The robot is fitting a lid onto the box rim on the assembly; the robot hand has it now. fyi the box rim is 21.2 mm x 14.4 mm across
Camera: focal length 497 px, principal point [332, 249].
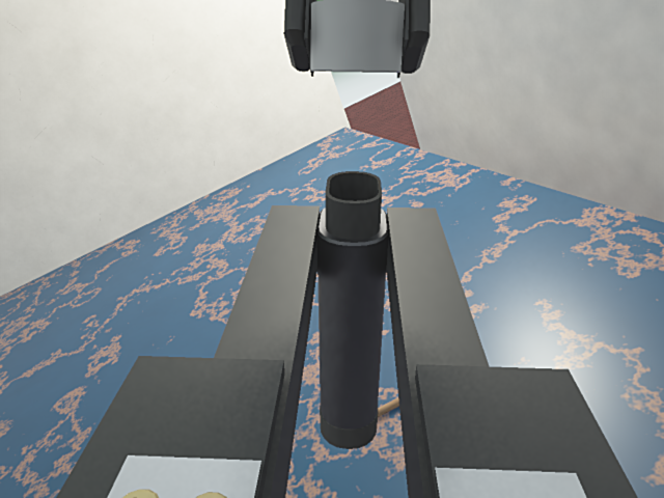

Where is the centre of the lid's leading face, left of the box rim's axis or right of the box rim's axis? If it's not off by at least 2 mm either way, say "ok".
ok
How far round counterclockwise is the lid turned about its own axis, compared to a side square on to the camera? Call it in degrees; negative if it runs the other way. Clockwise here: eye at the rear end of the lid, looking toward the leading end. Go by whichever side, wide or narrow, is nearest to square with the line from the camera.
1.5
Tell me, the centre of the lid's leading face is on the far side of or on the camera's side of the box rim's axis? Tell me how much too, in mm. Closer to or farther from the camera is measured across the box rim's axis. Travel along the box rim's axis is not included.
camera's side, 4 mm
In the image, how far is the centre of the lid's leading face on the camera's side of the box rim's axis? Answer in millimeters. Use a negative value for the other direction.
4
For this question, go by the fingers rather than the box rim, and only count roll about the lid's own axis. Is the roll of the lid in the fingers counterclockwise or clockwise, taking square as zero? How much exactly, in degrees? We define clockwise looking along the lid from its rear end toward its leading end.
counterclockwise, 1.5°
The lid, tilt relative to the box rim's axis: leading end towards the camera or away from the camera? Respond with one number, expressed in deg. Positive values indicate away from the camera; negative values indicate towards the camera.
-10.7
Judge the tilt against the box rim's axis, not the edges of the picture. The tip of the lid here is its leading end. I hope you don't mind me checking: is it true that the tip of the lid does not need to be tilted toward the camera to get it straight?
Yes
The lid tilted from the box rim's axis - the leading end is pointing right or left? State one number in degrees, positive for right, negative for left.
-0.5
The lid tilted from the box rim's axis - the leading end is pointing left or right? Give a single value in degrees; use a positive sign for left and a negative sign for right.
0.5
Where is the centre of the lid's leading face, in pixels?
[355, 72]
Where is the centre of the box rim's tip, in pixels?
[353, 186]
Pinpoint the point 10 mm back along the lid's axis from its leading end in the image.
[356, 23]
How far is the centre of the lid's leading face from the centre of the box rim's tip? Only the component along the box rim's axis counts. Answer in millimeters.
29 mm
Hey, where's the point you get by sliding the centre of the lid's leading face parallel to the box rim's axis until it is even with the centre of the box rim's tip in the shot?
[352, 192]
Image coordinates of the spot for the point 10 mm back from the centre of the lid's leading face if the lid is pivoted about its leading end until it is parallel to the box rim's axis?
[356, 23]
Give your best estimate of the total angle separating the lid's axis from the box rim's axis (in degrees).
10.7°
